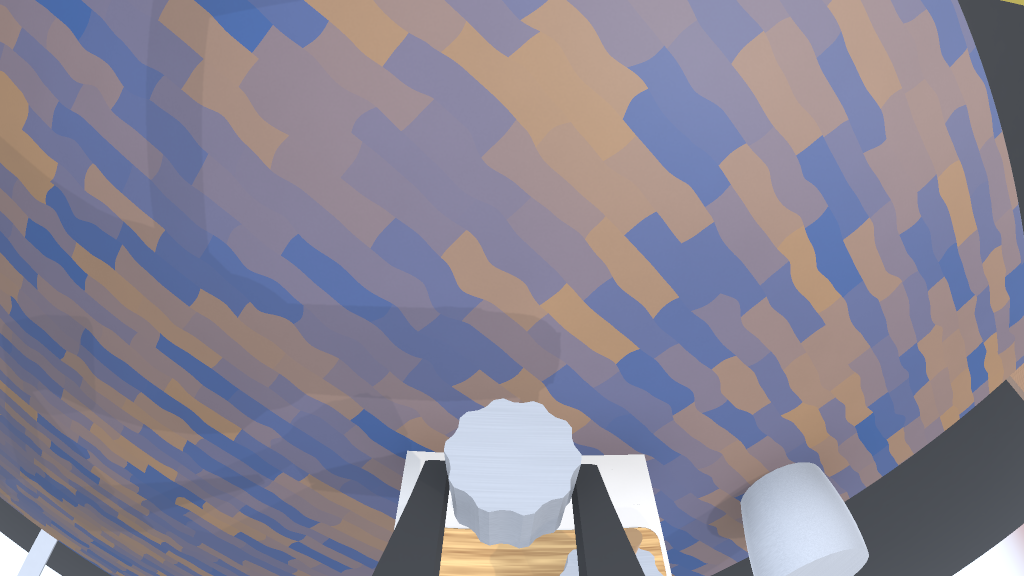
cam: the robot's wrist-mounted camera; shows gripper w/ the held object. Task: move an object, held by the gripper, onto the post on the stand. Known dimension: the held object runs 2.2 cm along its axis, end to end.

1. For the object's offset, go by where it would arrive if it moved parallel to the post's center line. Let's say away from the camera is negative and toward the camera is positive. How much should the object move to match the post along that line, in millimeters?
+4 mm
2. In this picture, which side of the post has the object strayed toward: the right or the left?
It has strayed toward the left.
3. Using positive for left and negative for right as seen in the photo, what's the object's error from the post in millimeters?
+34 mm
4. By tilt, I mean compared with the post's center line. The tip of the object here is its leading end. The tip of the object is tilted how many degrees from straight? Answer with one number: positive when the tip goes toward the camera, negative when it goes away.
-10°
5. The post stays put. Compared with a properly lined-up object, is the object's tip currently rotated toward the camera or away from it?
The tip is rotated 10° away from the camera.
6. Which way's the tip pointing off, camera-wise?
Away from the camera.
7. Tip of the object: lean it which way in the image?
Right
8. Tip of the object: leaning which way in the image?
Left
